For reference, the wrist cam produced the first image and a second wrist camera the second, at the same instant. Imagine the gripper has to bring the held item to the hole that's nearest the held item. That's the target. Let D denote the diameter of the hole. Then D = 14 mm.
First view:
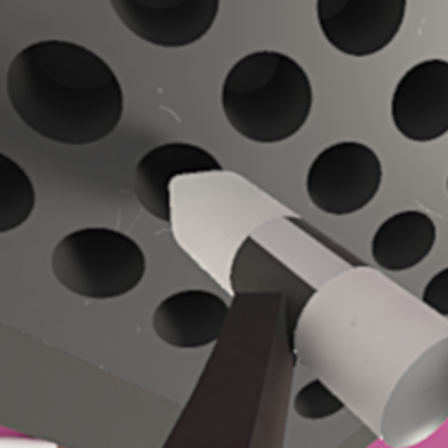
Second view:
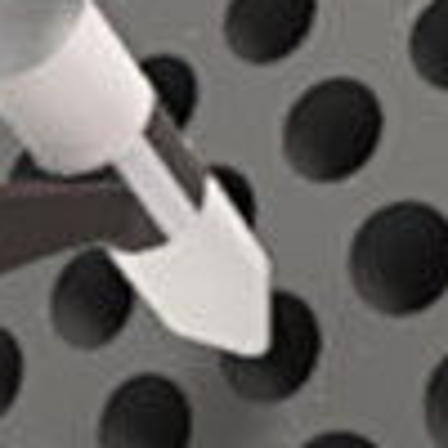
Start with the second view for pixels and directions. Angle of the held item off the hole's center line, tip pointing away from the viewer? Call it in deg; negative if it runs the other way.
-5

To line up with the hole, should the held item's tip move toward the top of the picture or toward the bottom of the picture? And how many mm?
up, 0.3 mm

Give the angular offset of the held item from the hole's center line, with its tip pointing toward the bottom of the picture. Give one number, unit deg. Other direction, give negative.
19

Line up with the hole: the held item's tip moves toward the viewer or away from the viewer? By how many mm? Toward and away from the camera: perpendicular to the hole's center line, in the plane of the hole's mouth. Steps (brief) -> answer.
The second view: tip at [254, 342], hole at [269, 345]
The first view: tip at [180, 185], hole at [181, 184]
Let g be the gap along the axis, d the offset away from the second view's camera, and s the offset downward in the second view
s ≈ 0.3 mm
In the second view it looks 1.8 mm out along the axis: 0.51 g + 0.86 d = 1.8
In the first view it looks 0.2 mm out along the axis: 0.43 g - 0.88 d - 0.21 s = 0.2
Solving: g = 2.2 mm, d = 0.8 mm
Answer: toward, 0.8 mm
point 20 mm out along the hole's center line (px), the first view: [194, 250]
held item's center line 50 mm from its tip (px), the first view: [392, 359]
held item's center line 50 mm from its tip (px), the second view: [52, 68]
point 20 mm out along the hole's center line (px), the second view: [182, 308]
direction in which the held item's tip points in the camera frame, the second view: [0.44, 0.64, 0.63]
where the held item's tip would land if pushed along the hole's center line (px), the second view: [263, 345]
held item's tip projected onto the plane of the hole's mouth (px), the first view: [179, 179]
